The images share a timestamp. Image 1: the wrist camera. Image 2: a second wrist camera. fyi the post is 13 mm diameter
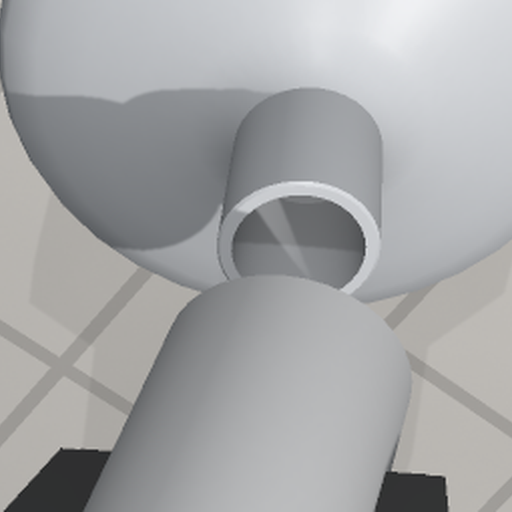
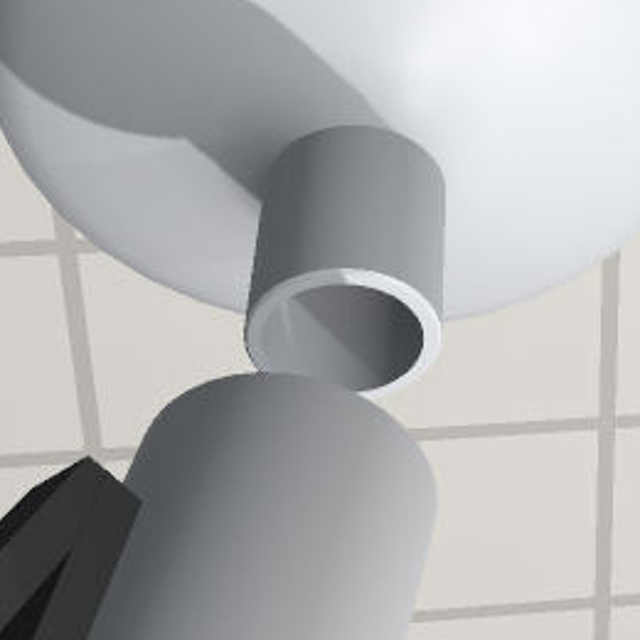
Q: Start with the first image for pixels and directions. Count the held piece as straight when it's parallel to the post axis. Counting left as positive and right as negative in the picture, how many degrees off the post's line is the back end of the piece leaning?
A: 11°

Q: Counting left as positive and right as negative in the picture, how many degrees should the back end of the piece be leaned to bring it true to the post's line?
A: -11°

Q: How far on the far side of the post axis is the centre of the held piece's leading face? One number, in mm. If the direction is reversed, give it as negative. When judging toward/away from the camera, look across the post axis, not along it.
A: 3.4

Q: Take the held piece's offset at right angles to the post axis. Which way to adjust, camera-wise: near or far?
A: Near.

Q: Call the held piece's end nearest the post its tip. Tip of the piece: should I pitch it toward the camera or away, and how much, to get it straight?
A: Away, 4°

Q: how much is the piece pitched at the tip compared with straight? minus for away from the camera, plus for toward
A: +4°
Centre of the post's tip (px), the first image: (299, 249)
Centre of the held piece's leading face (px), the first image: (290, 368)
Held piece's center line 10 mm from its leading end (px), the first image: (252, 471)
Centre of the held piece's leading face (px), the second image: (289, 484)
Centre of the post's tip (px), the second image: (343, 340)
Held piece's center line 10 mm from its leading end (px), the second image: (244, 611)
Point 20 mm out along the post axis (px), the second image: (321, 602)
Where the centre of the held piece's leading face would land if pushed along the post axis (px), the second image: (302, 361)
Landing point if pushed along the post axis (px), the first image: (298, 282)
